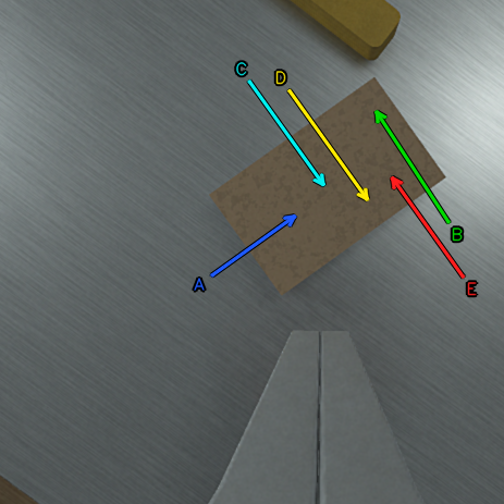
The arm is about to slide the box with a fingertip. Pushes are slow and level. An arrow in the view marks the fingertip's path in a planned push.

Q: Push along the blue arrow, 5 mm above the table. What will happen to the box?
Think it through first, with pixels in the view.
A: The push goes from (212, 275) to (294, 216).
In the view, it goes mostly right.
The center of mass is at (327, 188).
The push's line passes through the center of mass.
Pushing right, through the center of mass, slides it with almost no turn.
Answer: It slides along with almost no turn.
